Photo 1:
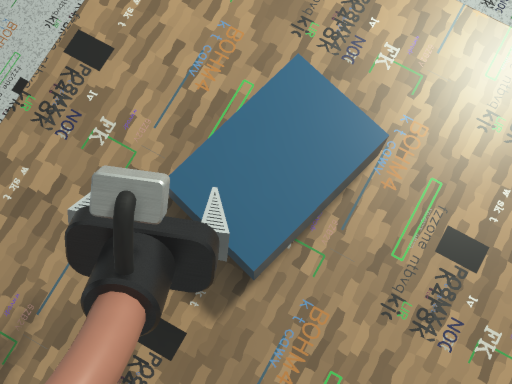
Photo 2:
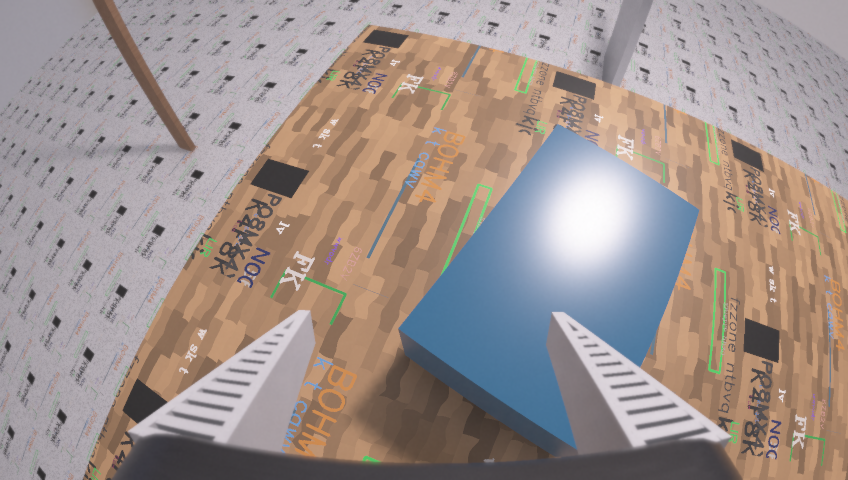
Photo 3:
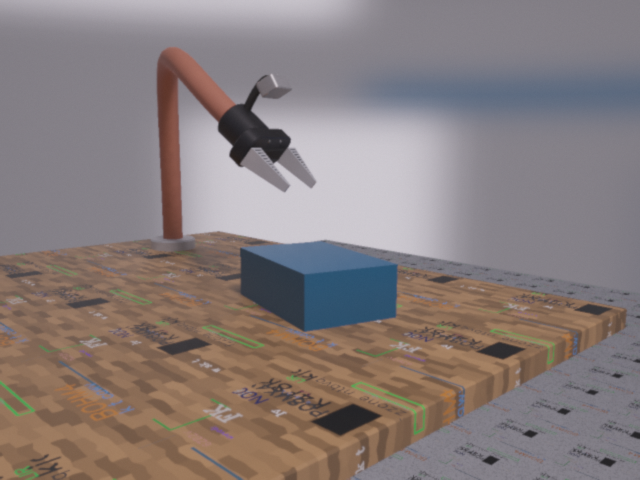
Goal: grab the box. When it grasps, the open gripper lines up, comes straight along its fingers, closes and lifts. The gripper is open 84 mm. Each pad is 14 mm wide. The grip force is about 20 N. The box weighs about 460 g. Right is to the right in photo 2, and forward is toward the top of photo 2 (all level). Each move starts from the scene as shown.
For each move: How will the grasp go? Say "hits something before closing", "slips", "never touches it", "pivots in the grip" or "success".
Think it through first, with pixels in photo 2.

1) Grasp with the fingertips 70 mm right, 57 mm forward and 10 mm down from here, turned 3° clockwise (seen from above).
Open fingertips: (494, 201) and (661, 214)
Their height above the table: 142 mm
Way in: clear.
Between the pads: nothing. They close 88 mm to the side of it.
Answer: never touches it

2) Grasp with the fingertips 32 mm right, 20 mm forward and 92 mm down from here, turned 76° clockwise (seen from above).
Open fingertips: (467, 275) and (505, 408)
Their height above the table: 61 mm
Way in: a finger hits the box at (441, 275).
Answer: hits something before closing
